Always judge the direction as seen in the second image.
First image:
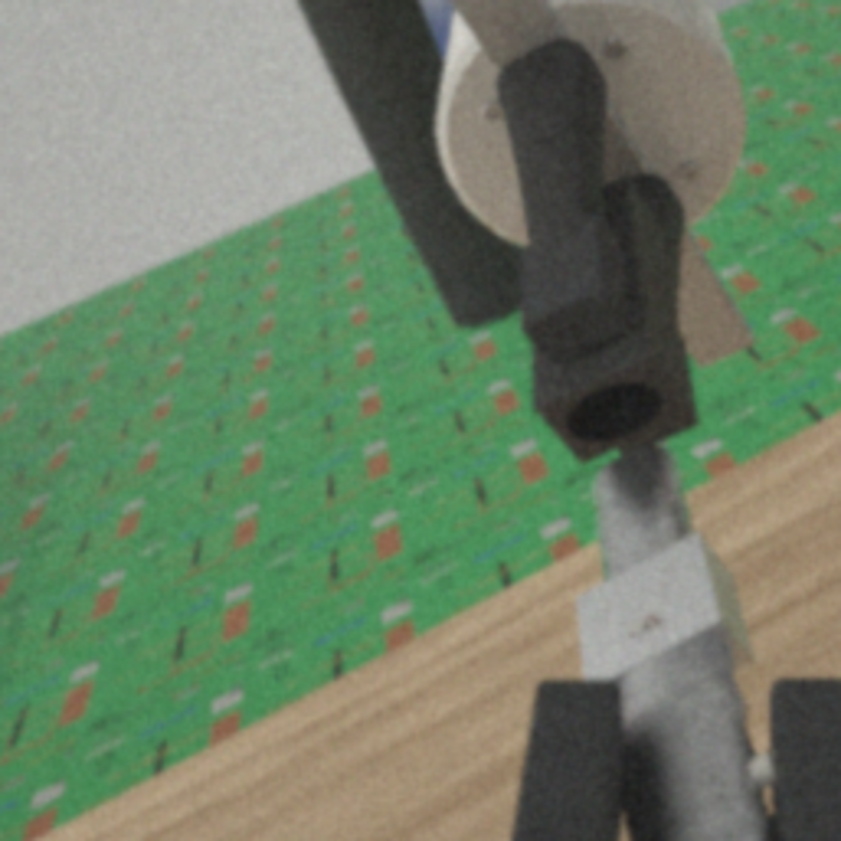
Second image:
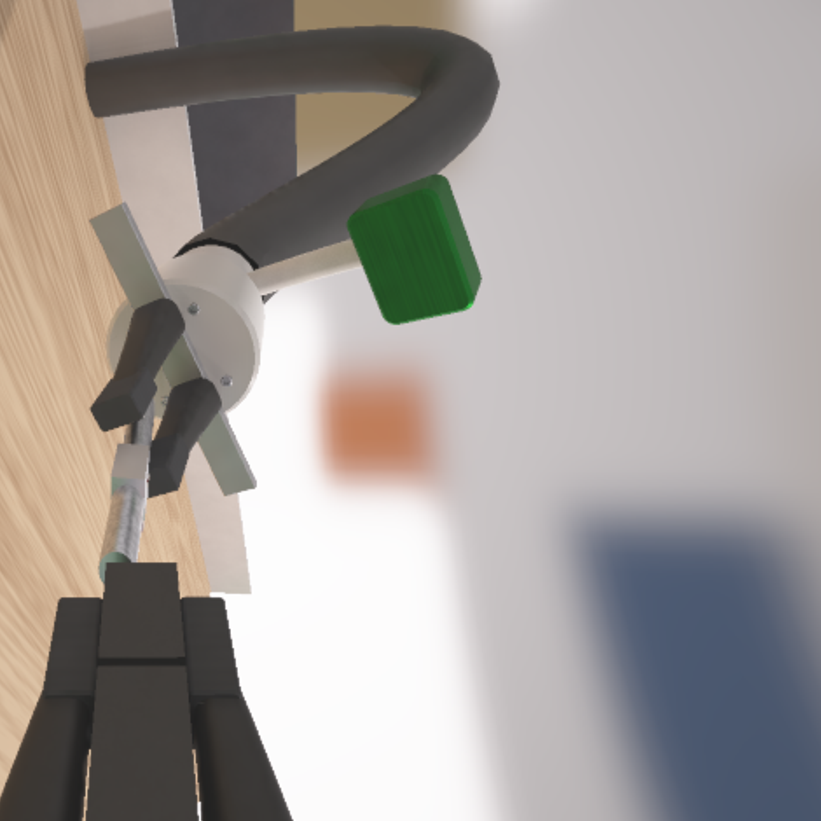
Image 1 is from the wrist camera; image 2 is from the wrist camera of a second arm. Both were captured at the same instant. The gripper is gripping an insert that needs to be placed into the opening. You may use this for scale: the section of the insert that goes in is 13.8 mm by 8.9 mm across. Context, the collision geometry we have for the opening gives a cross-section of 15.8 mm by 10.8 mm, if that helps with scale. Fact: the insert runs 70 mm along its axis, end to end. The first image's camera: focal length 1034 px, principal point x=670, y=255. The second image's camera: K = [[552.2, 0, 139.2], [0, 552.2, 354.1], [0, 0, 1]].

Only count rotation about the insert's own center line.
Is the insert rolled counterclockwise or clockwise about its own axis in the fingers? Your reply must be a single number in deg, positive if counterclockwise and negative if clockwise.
-29
